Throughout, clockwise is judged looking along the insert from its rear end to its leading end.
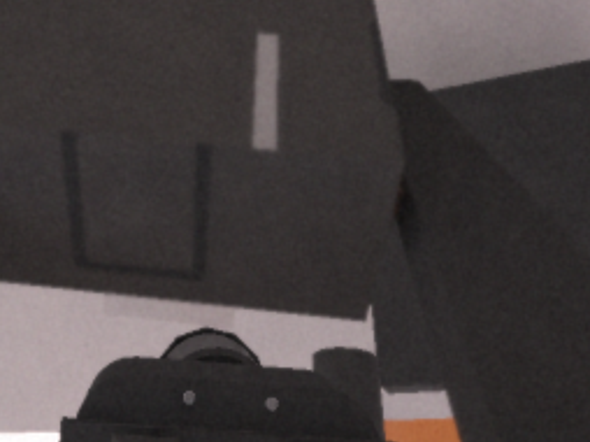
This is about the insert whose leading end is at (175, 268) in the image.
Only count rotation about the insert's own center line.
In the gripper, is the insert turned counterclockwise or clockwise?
Clockwise
